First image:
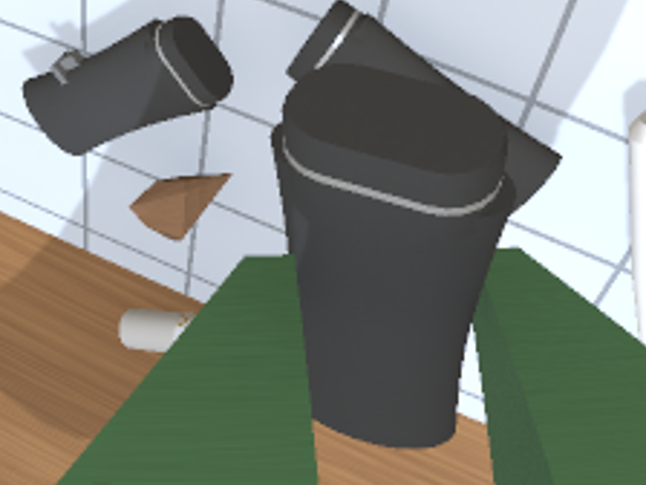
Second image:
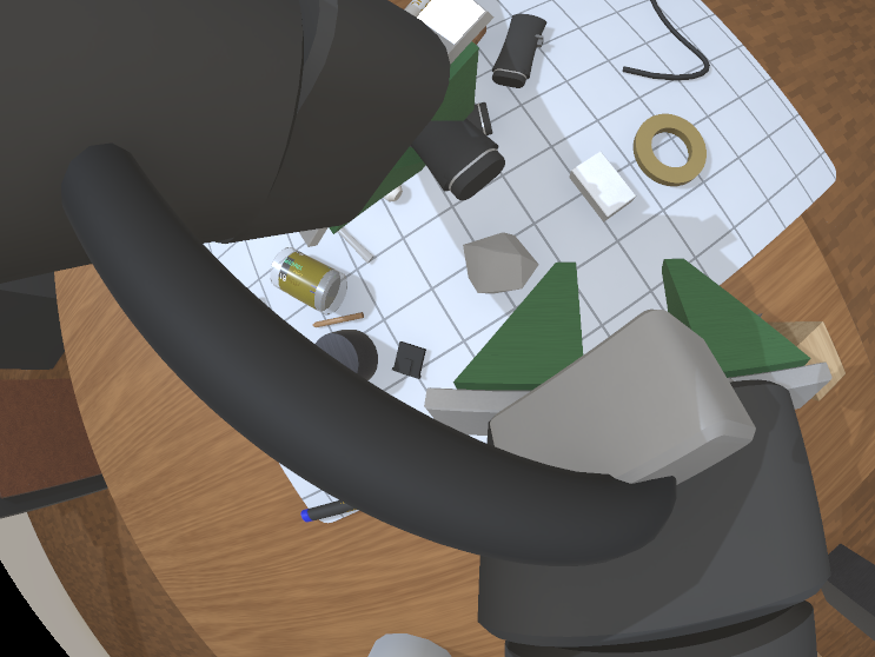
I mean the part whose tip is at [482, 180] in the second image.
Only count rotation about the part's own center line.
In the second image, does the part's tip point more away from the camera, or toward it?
toward
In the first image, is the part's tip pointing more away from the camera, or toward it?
toward
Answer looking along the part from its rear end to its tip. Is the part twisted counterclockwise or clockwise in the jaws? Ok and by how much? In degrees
counterclockwise, 25°
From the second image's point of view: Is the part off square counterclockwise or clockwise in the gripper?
clockwise
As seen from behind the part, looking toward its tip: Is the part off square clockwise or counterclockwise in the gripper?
counterclockwise
